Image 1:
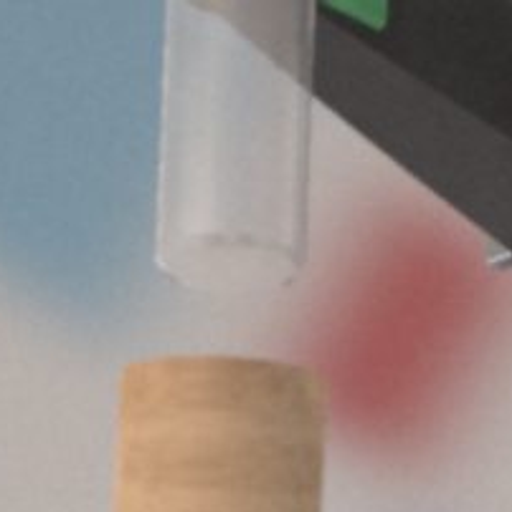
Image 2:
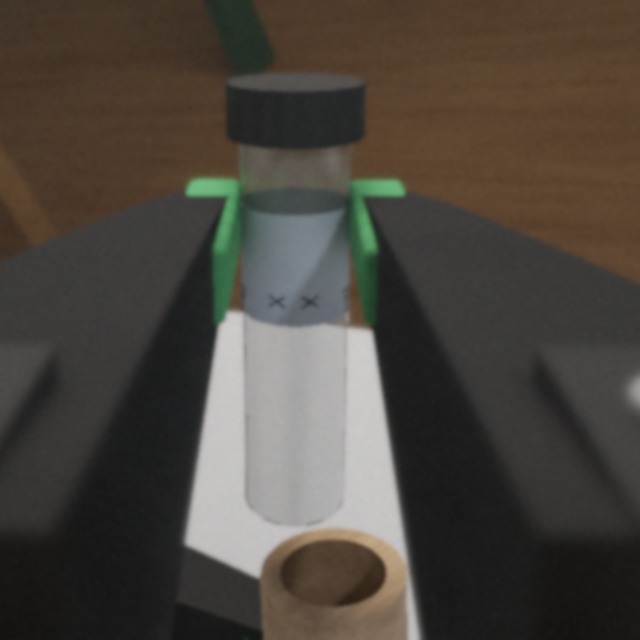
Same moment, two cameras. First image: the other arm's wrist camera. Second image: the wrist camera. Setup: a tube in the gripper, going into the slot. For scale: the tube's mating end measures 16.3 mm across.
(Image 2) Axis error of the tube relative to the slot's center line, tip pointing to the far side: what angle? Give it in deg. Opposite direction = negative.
1
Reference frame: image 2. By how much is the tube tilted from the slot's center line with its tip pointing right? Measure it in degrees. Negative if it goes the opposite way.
-3
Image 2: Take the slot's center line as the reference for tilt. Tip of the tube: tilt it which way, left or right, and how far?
3° to the right
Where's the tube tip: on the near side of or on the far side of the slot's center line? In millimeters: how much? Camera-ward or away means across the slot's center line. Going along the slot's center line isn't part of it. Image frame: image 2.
4.1 mm to the far side
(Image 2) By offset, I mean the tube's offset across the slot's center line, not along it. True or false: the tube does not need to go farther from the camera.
True
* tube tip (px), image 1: (230, 270)
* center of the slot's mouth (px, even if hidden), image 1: (223, 381)
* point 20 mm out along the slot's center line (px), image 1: (231, 208)
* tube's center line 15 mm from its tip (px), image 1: (235, 138)
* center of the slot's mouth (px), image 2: (333, 571)
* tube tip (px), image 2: (294, 499)
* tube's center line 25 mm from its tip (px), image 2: (295, 358)
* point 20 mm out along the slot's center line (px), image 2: (328, 459)
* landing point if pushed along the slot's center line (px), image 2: (297, 556)
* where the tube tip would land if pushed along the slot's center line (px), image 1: (226, 366)
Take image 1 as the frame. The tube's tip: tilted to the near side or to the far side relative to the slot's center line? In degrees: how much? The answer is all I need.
3 degrees to the near side
